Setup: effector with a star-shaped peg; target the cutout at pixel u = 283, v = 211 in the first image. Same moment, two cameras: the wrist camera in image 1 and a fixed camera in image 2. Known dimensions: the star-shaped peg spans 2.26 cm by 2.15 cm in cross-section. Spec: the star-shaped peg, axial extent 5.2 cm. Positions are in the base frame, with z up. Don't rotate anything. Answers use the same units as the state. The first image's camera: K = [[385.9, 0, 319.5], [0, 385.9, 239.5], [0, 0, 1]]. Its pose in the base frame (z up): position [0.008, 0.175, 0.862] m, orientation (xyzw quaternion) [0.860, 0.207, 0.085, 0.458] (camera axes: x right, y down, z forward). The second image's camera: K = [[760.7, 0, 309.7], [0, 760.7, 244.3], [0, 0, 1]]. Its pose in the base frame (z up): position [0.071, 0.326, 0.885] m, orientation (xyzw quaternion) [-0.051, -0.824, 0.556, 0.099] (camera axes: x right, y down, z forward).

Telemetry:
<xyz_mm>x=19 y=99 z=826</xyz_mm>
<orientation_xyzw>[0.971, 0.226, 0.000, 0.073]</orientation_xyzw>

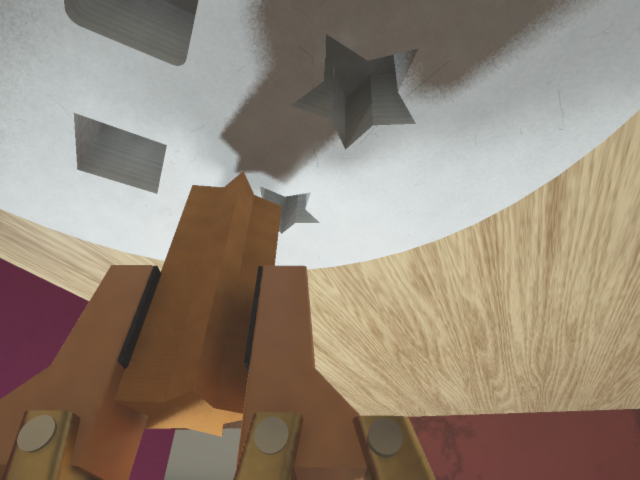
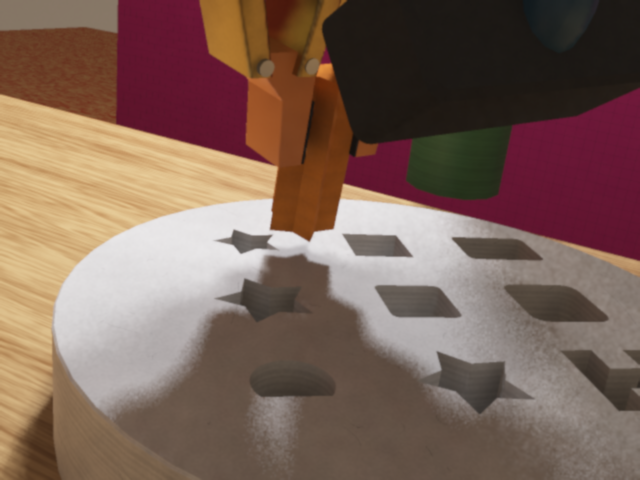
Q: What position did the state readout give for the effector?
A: x=19 y=99 z=826
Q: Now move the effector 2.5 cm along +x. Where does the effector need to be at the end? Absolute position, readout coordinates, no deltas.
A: x=44 y=99 z=826
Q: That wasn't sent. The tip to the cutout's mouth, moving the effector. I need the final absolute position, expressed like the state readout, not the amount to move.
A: x=34 y=91 z=816
